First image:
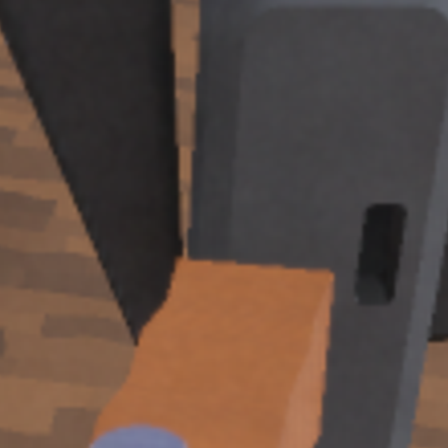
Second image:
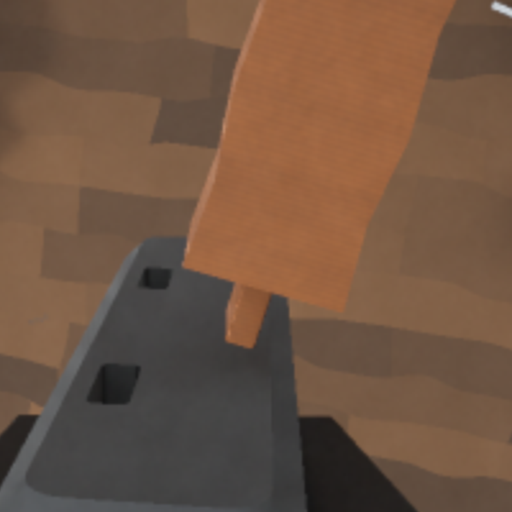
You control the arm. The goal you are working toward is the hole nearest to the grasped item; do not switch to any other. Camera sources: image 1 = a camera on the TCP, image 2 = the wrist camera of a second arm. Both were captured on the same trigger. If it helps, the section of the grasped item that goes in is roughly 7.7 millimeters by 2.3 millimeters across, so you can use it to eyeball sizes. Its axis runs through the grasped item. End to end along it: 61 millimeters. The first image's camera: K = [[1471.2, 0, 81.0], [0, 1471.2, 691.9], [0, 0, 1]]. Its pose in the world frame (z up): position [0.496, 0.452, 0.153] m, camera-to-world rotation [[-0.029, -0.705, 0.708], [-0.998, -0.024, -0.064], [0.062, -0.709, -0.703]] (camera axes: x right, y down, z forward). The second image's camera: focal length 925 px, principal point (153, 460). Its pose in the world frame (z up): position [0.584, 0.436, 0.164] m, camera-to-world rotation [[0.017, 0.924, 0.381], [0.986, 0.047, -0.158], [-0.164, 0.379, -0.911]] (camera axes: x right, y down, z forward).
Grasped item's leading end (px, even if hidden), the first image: (262, 318)
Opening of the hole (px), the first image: (379, 255)
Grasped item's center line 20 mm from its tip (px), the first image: (216, 440)
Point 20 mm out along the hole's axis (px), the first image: (418, 376)
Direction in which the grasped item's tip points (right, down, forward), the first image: [0.26, -0.63, 0.74]
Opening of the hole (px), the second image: (114, 383)
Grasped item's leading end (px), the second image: (239, 329)
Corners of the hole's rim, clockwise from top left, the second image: (102, 363), (141, 365), (128, 405), (84, 402)
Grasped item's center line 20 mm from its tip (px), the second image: (323, 71)
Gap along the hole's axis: 3.7 mm
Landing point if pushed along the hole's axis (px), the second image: (236, 372)
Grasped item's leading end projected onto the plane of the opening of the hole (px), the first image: (258, 298)
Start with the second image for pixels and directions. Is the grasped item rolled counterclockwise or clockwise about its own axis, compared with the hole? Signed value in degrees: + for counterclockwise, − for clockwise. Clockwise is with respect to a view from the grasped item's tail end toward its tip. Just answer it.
2
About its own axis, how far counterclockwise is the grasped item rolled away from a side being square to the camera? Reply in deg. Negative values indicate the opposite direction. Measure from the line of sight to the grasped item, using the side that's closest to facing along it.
6
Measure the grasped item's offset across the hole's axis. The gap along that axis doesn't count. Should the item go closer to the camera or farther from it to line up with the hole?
Closer
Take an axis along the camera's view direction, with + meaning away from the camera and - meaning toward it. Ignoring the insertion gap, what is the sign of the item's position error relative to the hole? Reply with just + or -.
+
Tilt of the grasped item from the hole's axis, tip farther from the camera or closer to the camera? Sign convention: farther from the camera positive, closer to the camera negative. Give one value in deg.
2
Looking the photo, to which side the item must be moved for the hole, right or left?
Left
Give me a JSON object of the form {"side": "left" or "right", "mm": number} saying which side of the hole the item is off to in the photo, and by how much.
{"side": "right", "mm": 9.9}
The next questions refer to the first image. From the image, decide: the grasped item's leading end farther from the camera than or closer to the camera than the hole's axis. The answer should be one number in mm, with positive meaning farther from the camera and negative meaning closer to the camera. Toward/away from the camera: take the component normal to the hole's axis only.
0.6
